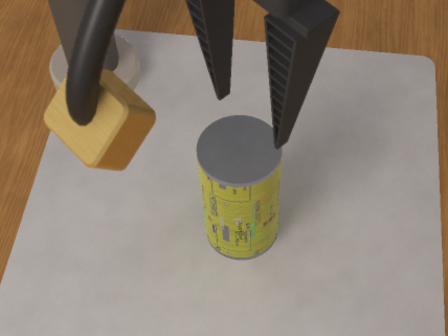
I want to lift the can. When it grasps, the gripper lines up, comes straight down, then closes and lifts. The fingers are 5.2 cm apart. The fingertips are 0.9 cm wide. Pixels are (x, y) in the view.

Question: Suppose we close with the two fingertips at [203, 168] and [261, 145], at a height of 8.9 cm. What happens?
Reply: A finger hits the can on the way in.
